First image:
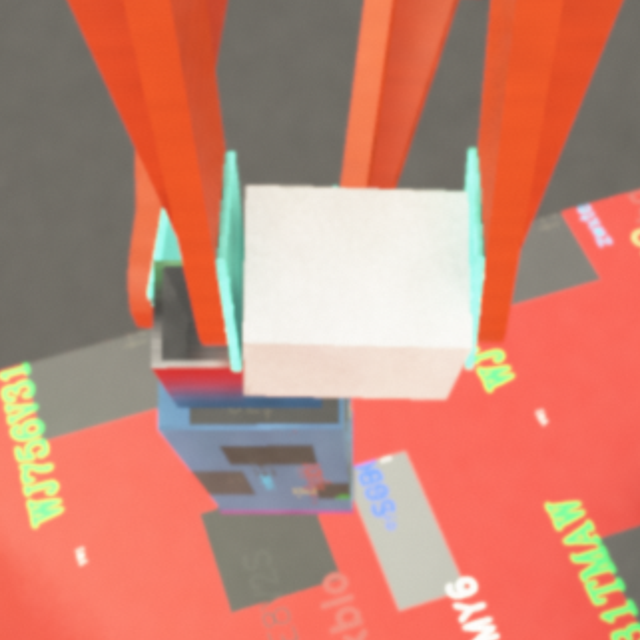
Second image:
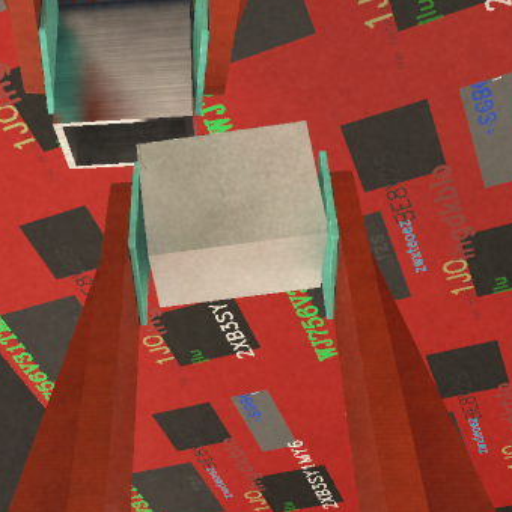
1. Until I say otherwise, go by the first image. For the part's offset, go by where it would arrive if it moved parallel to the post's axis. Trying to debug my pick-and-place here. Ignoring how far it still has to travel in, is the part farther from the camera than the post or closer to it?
Closer

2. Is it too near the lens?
Yes

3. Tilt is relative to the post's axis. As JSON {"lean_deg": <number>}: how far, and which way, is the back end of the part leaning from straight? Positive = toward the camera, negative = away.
{"lean_deg": -2}

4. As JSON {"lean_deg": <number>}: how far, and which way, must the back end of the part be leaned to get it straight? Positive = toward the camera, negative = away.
{"lean_deg": 2}

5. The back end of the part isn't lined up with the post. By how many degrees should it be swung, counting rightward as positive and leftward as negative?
-6°

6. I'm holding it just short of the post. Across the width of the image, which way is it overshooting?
To the right.

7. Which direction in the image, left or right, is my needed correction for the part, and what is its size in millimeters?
Left, 13 mm
